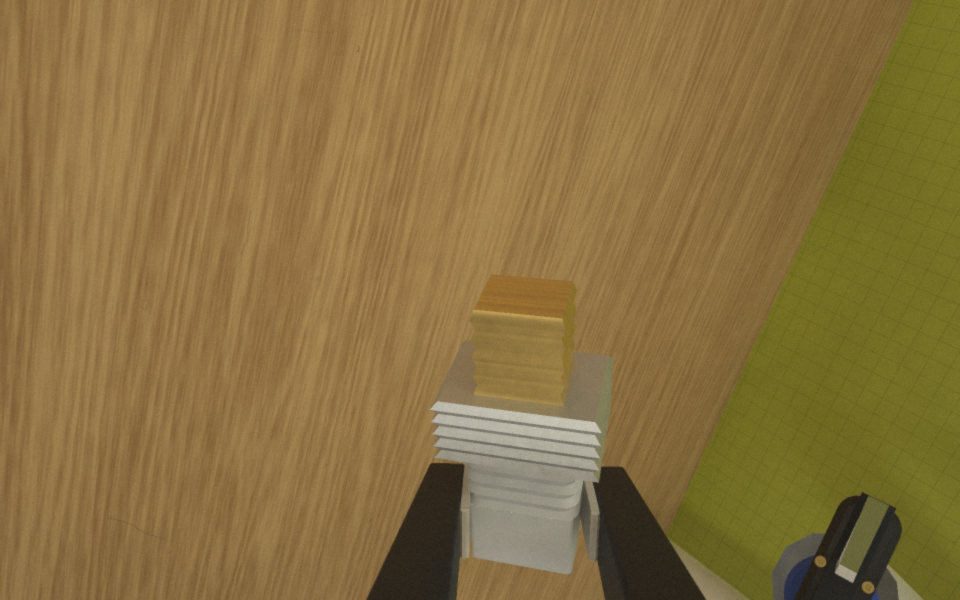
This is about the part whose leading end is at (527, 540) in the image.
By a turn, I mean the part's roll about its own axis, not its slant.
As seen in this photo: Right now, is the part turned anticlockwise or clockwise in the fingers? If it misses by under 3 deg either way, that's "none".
clockwise

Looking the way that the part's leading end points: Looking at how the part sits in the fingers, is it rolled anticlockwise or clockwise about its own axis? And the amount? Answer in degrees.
clockwise, 13 deg

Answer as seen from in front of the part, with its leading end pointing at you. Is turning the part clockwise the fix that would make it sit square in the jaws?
yes
